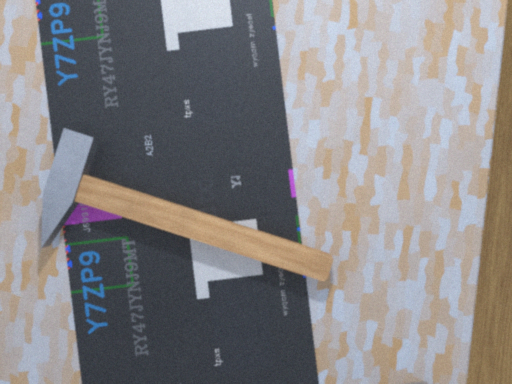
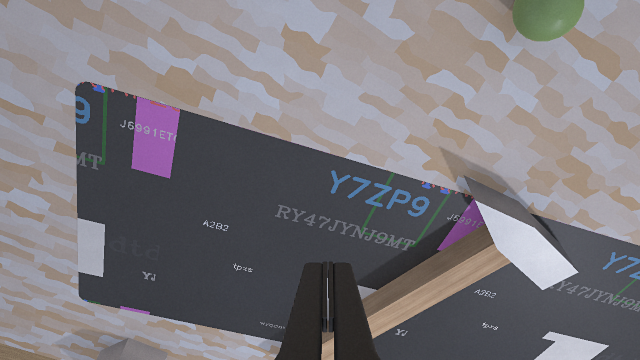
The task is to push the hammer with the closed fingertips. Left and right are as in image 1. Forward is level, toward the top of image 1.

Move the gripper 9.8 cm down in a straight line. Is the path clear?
Yes.
